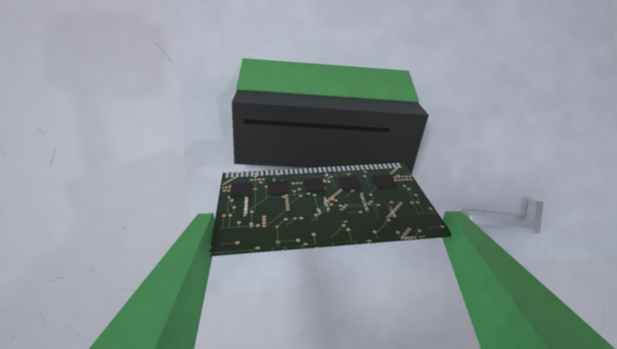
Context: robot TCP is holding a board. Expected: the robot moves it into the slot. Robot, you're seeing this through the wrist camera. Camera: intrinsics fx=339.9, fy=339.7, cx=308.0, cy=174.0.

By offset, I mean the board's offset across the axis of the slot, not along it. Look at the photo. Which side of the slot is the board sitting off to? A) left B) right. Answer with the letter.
A
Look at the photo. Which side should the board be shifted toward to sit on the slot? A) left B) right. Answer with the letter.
B
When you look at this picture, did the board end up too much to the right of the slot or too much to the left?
left
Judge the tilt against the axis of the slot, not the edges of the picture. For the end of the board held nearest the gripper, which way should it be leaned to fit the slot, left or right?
left
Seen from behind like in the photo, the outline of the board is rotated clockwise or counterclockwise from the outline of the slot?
counterclockwise
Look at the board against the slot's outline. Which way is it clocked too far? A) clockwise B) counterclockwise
B
